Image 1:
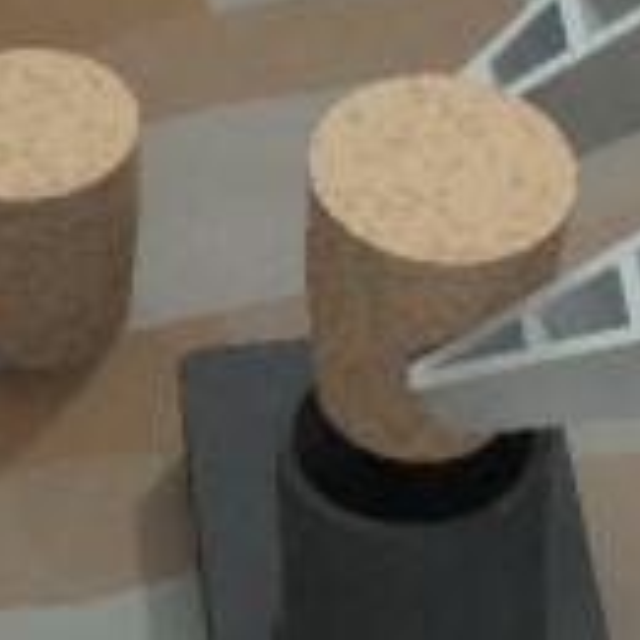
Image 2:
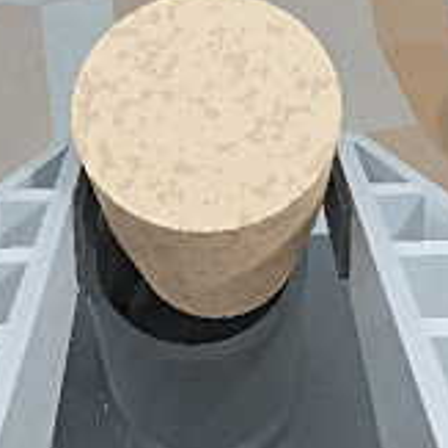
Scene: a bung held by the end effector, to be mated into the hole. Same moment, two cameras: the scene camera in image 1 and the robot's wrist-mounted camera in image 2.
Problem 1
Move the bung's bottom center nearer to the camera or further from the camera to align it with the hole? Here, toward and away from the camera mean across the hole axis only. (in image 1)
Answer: Nearer
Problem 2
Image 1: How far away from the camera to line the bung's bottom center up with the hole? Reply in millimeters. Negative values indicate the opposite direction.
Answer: -3.9
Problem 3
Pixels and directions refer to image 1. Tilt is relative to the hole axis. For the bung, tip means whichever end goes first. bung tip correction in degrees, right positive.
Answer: 6
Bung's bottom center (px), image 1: (415, 387)
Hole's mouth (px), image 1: (413, 433)
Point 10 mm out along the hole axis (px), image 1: (412, 383)
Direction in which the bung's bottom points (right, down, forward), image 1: [-0.15, 0.67, 0.73]
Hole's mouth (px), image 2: (193, 243)
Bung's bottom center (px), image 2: (216, 232)
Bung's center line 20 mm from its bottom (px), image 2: (212, 176)
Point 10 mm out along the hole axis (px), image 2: (191, 212)
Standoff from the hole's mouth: 5.0 mm
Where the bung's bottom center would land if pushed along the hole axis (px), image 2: (217, 247)
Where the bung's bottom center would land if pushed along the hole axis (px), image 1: (415, 412)
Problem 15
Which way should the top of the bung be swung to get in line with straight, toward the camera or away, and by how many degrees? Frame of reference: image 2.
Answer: Away from the camera, 5°
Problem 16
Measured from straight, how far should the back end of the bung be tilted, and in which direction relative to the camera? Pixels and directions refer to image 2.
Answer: 5°, away from the camera
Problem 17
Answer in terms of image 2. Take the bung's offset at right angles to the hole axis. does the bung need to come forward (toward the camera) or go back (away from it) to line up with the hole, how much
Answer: back, 0.9 mm
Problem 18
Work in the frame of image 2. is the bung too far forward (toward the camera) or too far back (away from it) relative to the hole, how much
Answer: too far forward, 0.9 mm
